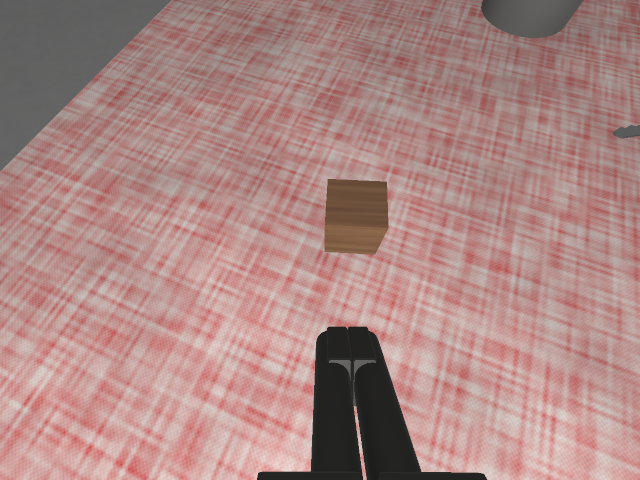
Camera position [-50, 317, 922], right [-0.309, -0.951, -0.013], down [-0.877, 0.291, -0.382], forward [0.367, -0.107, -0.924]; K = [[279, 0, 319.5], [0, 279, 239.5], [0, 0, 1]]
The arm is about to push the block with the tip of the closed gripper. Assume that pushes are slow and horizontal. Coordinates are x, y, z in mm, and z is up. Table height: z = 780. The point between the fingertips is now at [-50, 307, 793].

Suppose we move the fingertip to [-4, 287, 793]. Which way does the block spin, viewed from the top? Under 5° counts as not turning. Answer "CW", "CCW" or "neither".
neither
